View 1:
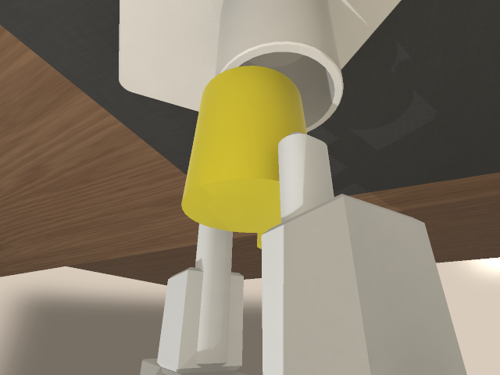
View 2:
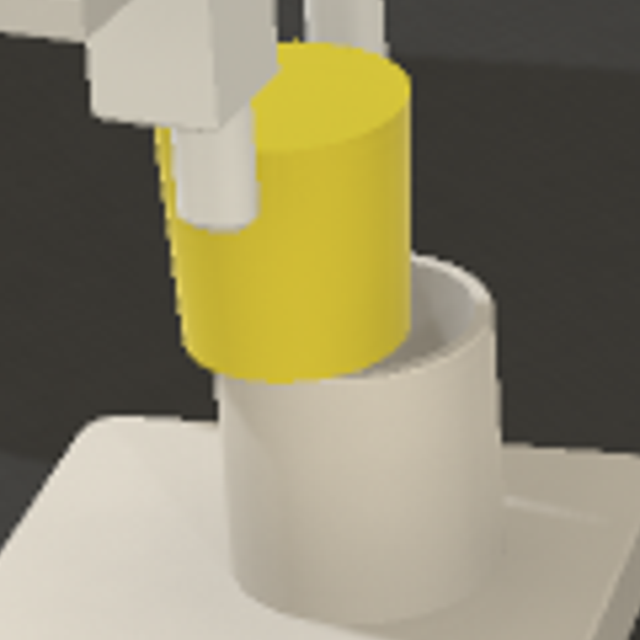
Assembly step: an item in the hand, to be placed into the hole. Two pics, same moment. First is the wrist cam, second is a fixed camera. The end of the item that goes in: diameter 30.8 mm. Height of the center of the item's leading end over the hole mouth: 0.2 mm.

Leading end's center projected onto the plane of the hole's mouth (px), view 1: (251, 107)
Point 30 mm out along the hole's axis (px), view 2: (338, 102)
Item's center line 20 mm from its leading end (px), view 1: (250, 165)

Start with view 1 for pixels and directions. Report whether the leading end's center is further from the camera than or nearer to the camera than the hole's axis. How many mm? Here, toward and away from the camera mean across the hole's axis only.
2.2 mm further
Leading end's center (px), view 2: (297, 328)

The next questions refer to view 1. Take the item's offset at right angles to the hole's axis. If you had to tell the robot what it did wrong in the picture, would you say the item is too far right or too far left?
I'd say it's too far left.
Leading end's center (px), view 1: (251, 107)
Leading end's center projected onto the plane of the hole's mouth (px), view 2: (297, 329)
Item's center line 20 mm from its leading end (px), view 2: (287, 188)
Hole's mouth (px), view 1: (277, 101)
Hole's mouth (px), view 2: (352, 313)
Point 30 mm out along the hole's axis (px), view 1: (281, 195)

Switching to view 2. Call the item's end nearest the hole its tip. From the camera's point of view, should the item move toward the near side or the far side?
Toward the far side.

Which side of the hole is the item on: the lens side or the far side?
the lens side
